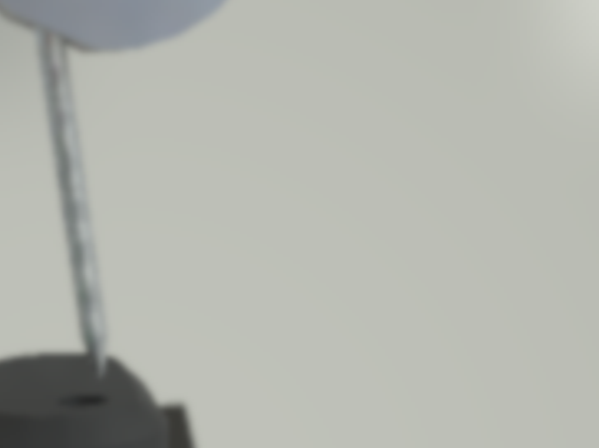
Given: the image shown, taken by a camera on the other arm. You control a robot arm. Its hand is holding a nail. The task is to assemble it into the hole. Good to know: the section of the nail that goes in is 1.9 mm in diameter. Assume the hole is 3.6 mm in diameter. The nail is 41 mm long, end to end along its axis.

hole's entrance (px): (82, 400)
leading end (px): (100, 376)
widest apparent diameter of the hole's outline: 52 px
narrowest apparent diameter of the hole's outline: 11 px
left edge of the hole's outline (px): (56, 401)
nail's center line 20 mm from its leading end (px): (56, 79)
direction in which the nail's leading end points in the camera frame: [0.14, 0.91, 0.40]
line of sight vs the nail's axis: 73°
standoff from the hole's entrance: 1.6 mm
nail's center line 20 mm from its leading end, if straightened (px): (85, 74)
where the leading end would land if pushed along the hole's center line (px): (101, 399)
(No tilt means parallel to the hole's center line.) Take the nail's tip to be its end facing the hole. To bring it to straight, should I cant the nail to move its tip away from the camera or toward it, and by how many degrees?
Tip toward the camera, 6°
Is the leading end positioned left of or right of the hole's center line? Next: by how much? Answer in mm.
right, 1.3 mm
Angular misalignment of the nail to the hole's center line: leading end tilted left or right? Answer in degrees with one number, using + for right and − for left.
5
